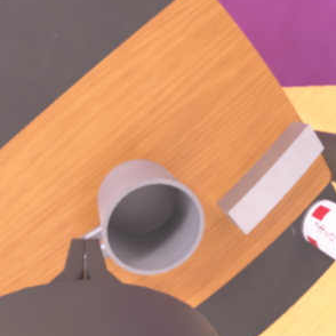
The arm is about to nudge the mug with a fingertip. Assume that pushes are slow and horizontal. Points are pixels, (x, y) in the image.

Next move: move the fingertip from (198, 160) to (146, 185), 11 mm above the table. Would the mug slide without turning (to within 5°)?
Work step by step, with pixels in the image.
In the image, it goes mostly left.
The center of mass is at (138, 213). Projected to the push's height, it's at (134, 206).
The push's line passes above the center of mass.
Pushing left, above the center of mass, turns it counterclockwise.
Answer: No.
